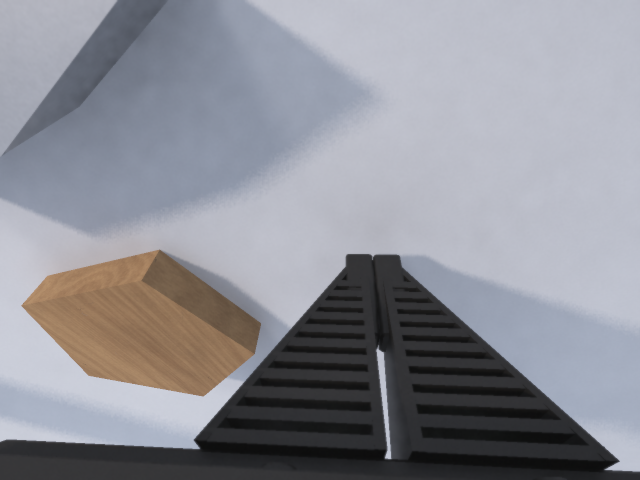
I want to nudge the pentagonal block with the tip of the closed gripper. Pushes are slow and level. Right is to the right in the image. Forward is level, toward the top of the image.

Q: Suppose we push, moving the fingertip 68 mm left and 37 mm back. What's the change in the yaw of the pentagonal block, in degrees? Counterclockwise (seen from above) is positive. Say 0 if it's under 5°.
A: 0
